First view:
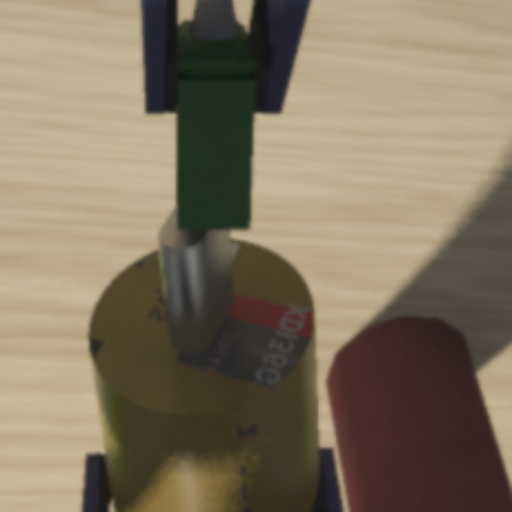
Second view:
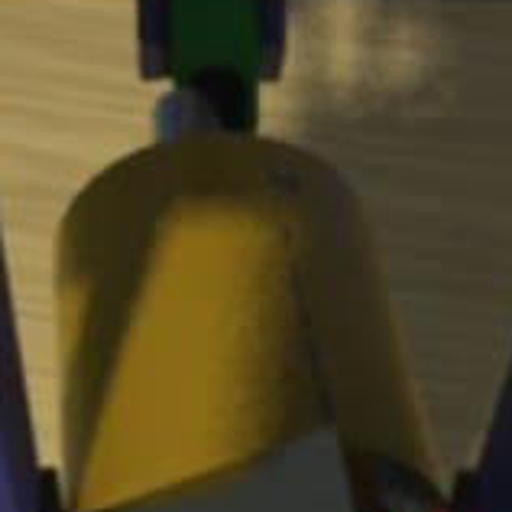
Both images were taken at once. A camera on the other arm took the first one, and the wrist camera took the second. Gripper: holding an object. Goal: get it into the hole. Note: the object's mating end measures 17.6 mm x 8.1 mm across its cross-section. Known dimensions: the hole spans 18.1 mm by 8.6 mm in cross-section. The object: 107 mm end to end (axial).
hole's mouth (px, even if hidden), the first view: (210, 202)
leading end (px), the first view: (193, 215)
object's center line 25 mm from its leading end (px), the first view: (202, 320)
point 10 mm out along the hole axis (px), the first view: (209, 256)
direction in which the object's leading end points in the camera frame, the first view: [-0.04, -0.84, -0.54]
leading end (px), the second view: (195, 136)
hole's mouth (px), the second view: (216, 128)
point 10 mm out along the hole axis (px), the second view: (219, 164)
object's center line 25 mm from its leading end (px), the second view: (217, 272)
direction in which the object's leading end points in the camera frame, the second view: [-0.14, -0.85, 0.50]
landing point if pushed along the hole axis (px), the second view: (195, 128)
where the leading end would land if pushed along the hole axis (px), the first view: (193, 203)

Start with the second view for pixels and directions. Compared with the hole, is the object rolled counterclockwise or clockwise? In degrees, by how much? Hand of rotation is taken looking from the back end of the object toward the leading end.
25.8° counterclockwise

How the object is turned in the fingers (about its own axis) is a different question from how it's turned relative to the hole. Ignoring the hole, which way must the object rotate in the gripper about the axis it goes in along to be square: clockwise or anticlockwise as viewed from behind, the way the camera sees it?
clockwise

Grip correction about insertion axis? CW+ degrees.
+25.4°

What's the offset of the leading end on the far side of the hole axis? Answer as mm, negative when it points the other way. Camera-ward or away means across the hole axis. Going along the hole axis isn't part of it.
0

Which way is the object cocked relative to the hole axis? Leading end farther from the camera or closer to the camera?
closer

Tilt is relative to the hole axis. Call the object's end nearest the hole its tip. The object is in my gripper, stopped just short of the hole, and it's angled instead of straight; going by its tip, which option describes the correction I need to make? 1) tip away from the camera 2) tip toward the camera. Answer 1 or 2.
1

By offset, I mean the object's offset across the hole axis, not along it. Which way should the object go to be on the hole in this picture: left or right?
right

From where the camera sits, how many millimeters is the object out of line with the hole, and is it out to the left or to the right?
3 mm, to the left

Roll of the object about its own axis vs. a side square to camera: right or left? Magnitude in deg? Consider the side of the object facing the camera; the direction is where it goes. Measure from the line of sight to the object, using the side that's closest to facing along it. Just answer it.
17.6° left

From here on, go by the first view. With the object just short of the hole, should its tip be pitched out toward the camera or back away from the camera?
Back away from the camera
